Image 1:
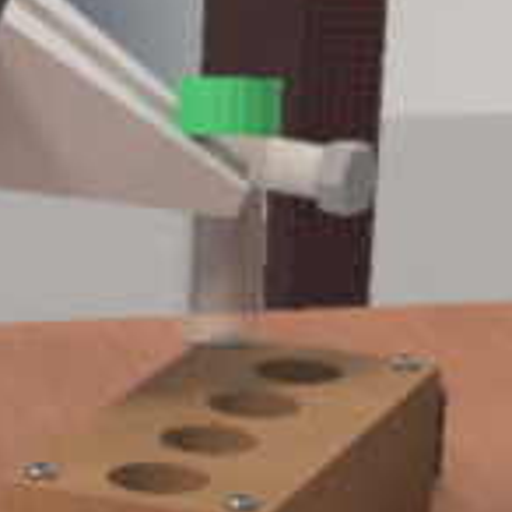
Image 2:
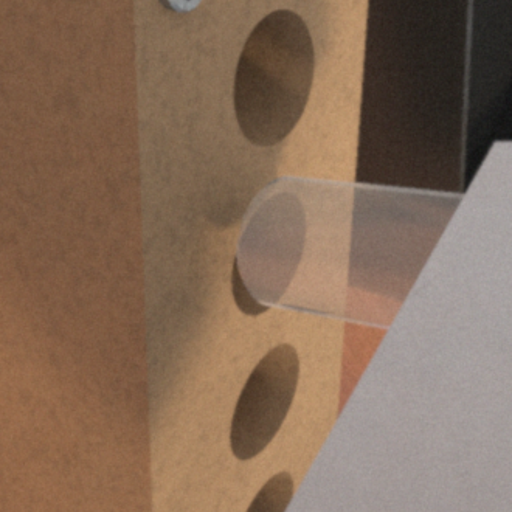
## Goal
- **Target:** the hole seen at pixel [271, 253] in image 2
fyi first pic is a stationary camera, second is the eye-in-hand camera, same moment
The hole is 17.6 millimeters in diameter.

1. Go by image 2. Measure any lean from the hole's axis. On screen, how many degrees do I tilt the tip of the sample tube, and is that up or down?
7°, up

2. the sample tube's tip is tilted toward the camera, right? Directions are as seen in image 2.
no

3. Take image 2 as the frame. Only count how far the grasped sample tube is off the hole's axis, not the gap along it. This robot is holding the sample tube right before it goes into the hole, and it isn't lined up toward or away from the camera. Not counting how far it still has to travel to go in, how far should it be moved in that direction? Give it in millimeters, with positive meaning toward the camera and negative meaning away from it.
-13.4 mm

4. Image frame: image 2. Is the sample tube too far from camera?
No

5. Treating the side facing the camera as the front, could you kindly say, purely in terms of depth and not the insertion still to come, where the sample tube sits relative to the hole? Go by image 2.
In front of it

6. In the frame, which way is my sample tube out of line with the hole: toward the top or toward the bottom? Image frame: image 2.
top

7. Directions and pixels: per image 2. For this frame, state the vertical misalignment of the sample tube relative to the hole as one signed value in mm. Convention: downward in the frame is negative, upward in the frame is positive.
+1.9 mm
